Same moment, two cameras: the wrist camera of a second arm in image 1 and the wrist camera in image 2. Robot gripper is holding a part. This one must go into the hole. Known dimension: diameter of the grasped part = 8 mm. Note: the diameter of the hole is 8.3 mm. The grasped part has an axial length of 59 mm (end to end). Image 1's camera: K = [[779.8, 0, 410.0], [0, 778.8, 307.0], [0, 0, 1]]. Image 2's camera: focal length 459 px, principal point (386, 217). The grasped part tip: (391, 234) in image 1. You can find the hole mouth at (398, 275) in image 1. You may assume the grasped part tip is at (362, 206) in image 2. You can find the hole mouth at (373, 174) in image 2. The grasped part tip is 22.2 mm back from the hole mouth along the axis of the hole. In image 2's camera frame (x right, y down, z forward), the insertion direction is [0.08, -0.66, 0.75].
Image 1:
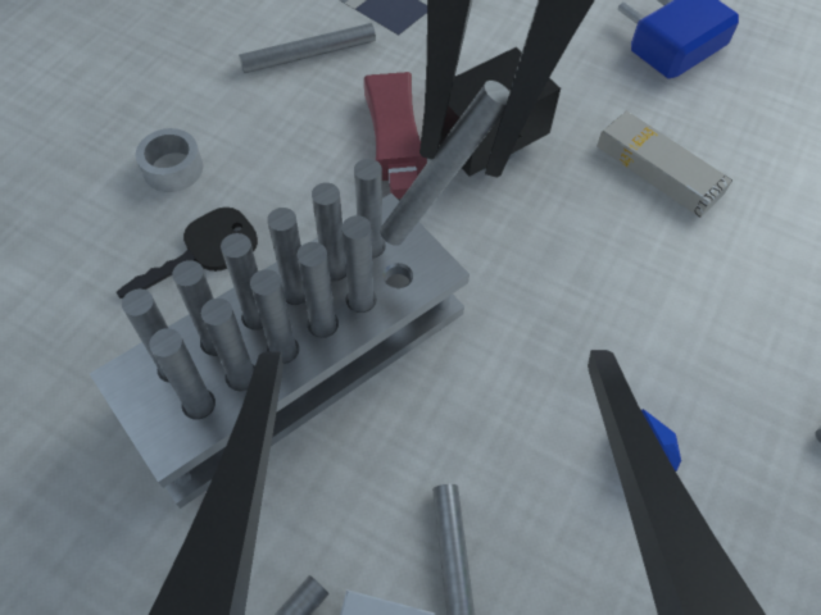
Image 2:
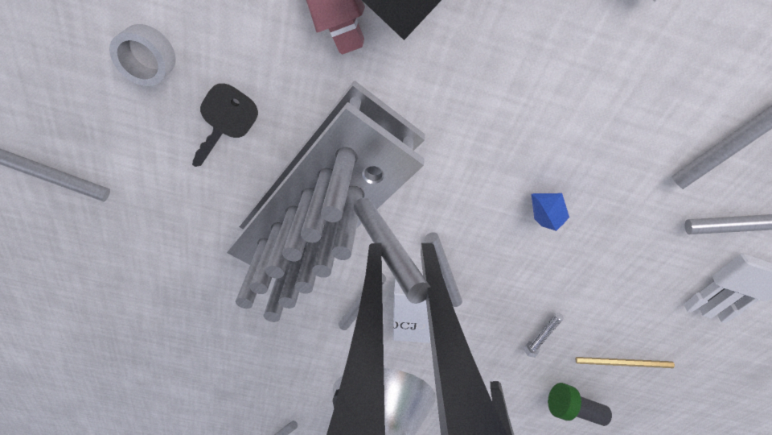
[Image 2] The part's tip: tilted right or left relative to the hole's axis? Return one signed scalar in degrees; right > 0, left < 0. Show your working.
Tip at (362, 206)
50 mm back along its center line: (408, 275)
If it were straight, that would be at (345, 302)
The difference has a component of 56.5 px right
At about 3.03 px/mm, that's 56.5 / 3.03 = 18.6 mm
Its back end leans asin(18.6 / 50) = 22° that way, so its tip points left
Answer: -22
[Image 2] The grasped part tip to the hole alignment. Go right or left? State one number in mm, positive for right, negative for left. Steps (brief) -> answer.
Tip at (362, 206), hole at (373, 174)
Gap along the axis ≈ 22.2 mm
Pushed straight in, it lands at (368, 174)
Its miss has a component of 4.4 px left
Scale that way ≈ 2.22 px/mm
Offset = 4.4 / 2.22 = 2.0 mm
Answer: 2.0
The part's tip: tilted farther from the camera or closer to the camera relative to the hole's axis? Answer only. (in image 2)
Farther
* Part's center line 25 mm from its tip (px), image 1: (431, 181)
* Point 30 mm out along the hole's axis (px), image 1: (398, 220)
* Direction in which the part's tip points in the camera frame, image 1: [-0.46, 0.52, 0.72]
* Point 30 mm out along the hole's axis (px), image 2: (365, 218)
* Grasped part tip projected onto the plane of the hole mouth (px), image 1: (392, 274)
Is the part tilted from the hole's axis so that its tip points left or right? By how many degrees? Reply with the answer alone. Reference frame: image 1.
26° left
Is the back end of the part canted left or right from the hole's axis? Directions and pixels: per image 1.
Right
